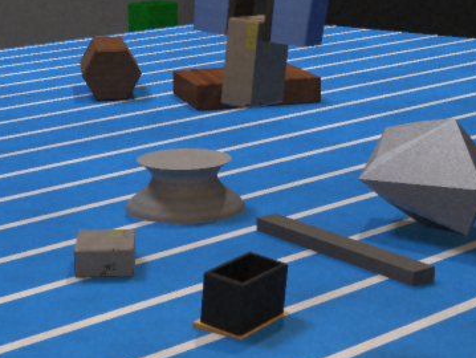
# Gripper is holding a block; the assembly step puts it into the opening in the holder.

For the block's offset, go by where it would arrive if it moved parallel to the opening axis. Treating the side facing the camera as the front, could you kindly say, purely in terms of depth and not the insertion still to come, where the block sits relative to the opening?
Behind it

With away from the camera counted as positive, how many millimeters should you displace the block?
-5.1 mm

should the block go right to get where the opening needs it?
yes

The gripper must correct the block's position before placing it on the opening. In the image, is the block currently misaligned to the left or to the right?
To the left

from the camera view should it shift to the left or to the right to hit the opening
to the right

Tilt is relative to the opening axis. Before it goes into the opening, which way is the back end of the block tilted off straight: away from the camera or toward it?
The back end is tilted 4° away from the camera.

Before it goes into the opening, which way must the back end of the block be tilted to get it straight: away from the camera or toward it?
The back end must be tilted 4° toward the camera.
